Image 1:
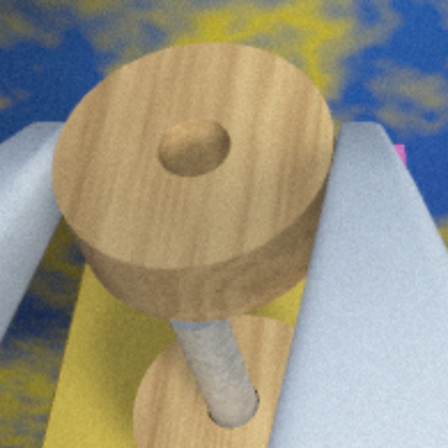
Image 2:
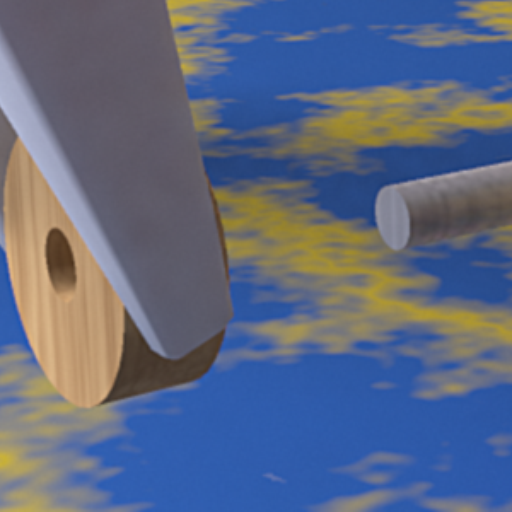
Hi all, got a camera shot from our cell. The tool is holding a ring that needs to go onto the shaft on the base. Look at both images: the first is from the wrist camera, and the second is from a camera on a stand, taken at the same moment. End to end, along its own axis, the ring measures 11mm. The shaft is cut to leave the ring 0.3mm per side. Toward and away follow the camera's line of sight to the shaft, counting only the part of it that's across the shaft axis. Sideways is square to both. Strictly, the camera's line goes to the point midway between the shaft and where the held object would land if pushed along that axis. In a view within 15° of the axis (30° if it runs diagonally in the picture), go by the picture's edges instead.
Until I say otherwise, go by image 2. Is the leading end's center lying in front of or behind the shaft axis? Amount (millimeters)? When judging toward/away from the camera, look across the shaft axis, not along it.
Behind, 6.4 mm

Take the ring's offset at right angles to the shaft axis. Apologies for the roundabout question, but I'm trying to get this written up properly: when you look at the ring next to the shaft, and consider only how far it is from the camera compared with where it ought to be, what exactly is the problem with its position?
It's too far from the camera

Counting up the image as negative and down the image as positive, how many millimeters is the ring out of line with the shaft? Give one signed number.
-2.3 mm

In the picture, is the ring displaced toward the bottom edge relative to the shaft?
No

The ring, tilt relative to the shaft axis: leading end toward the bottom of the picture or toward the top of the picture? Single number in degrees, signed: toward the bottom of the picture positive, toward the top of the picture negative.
0
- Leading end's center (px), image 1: (213, 206)
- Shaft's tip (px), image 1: (194, 306)
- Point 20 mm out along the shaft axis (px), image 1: (161, 223)
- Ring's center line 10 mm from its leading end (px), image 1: (196, 154)
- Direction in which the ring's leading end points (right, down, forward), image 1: [0.00, 0.62, 0.79]
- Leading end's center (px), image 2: (164, 243)
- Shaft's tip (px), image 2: (392, 218)
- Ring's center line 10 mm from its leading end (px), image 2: (73, 262)
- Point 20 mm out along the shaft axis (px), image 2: (227, 252)
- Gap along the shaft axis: 23.8 mm
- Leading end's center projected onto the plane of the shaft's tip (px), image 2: (360, 203)
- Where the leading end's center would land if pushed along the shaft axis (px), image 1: (246, 307)
